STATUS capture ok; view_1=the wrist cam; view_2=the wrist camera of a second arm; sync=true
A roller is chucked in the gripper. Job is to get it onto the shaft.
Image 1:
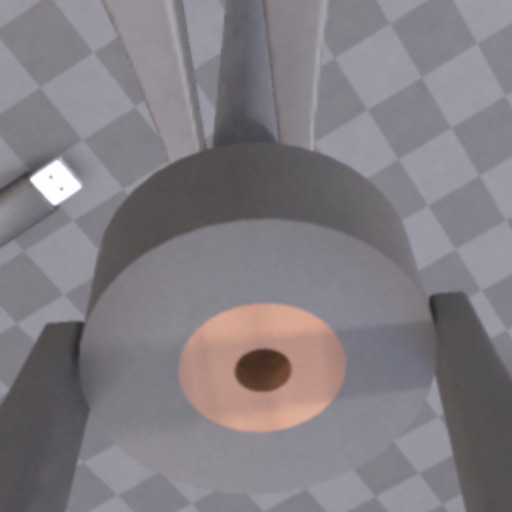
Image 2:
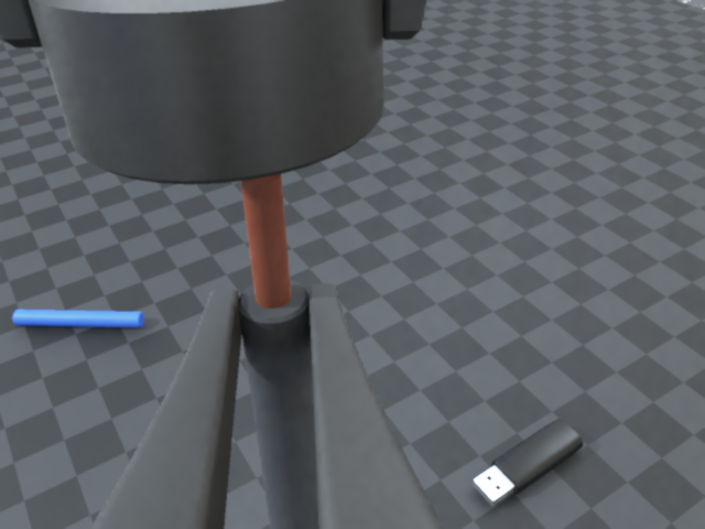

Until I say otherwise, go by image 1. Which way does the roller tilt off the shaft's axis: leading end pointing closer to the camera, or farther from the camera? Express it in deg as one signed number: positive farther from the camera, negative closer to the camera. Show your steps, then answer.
If it were straight, the roller would be seen about 33° from end-on
It's seen about 35° from end-on
Its tail end leans 35 - 33 = 2° farther from the camera, so its leading end points closer to the camera
So: -2
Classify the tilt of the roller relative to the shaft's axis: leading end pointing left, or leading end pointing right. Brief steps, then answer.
Leading end at (258, 279)
10 mm back along its center line: (261, 329)
If it were straight, that would be at (258, 327)
The difference has a component of 2.8 px right
At about 8.68 px/mm, that's 2.8 / 8.68 = 0.3 mm
Its tail end leans asin(0.3 / 10) = 2° that way, so its leading end points left
So: Left
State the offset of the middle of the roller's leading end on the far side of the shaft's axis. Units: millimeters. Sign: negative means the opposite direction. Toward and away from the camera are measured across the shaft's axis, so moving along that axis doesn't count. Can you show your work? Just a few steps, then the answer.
Image 1: leading end at (258, 279), shaft at (244, 266)
Image 2: leading end at (232, 116), shaft at (260, 174)
Let g be the gap along the axis, d the offset away from image 1's camera, and s the offset to the right in image 1
s ≈ 1.8 mm
In image 1 it looks 1.6 mm out along the axis: 0.54 g + 0.84 d - 0.01 s = 1.6
In image 2 it looks 7.6 mm out along the axis: 0.89 g + 0.45 d + 0.1 s = 7.6
Solving: g = 10.9 mm, d = -5.1 mm
So: -5.1
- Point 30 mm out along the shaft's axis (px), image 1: (240, 412)
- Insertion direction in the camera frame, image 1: [-0.11, -0.54, 0.83]
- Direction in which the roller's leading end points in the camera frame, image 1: [-0.14, -0.56, 0.81]
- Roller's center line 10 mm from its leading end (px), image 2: (220, 37)
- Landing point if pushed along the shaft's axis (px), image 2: (241, 191)
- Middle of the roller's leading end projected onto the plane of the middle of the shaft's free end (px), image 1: (258, 235)
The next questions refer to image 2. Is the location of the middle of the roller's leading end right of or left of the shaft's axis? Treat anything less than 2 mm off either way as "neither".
Left
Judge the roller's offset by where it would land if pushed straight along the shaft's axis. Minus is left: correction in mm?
2.9 mm
